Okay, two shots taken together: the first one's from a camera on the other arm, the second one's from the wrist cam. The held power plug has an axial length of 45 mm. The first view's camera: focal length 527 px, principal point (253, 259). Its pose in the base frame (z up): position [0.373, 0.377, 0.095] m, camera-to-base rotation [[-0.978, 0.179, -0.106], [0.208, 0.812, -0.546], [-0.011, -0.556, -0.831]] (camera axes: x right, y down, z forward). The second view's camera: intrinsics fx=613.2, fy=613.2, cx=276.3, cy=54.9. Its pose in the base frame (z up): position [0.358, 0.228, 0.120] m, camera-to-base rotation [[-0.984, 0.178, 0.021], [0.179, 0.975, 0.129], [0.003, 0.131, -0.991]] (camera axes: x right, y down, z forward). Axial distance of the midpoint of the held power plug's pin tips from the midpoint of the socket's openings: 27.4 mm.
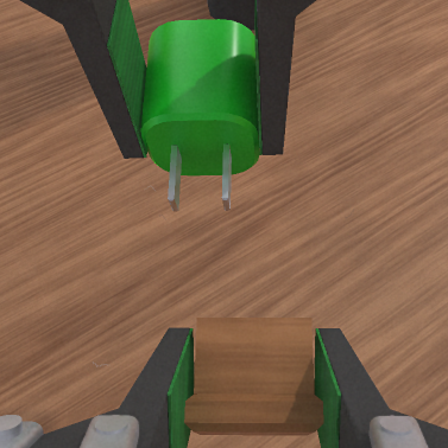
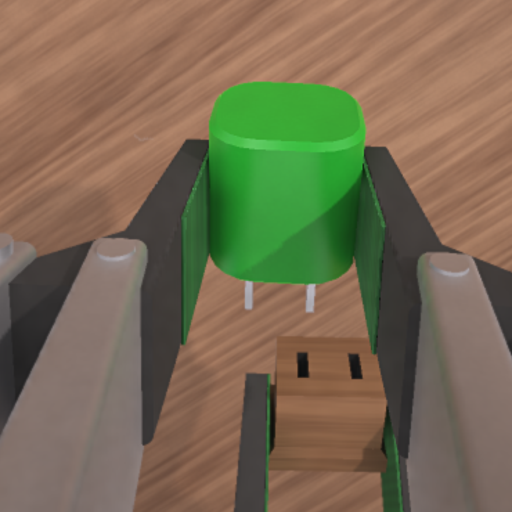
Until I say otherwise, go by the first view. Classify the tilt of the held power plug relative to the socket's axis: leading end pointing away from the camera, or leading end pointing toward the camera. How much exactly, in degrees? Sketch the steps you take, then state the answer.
Leading end at (199, 205)
30 mm back along its center line: (204, 102)
If it were straight, that would be at (204, 102)
The difference has a component of 0.0 px away from the camera
At about 2.44 px/mm, that's 0.0 / 2.44 = 0.0 mm
Its back end leans asin(0.0 / 30) = 0° that way
Final answer: 0°

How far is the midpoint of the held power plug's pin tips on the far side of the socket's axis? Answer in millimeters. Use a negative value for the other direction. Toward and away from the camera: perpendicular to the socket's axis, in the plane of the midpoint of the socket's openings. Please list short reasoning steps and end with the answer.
The first view: leading end at (199, 205), socket at (254, 327)
The second view: leading end at (279, 301), socket at (329, 365)
Let g be the gap along the axis, d the offset away from the first view's camera, and s the offset to the right in the first view
s ≈ -13.6 mm
In the first view it looks 28.7 mm out along the axis: 0.97 g - 0.23 d - 0.01 s = 28.7
In the second view it looks 10.7 mm out along the axis: 0.68 g + 0.71 d + 0.15 s = 10.7
Solving: g = 27.5 mm, d = -8.4 mm
Final answer: -8.4

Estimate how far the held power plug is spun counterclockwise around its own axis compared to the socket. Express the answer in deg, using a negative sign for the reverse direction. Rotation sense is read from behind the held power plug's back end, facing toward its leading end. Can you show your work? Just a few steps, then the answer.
Across its leading end, its midline runs from (170, 206) to (229, 205)
Matched to the socket, that would run from (169, 205) to (229, 206)
So it's rolled about 2° clockwise
Final answer: -2
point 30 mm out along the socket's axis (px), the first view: (254, 212)
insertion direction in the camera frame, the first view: [0.00, 0.94, -0.35]
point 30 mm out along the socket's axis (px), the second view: (337, 263)
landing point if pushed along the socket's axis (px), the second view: (275, 396)
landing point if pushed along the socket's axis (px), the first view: (194, 317)

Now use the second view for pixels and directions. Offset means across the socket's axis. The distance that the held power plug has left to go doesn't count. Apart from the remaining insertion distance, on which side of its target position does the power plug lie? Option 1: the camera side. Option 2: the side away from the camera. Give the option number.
1

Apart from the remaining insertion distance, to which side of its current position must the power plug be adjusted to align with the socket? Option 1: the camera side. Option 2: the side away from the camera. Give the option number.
2
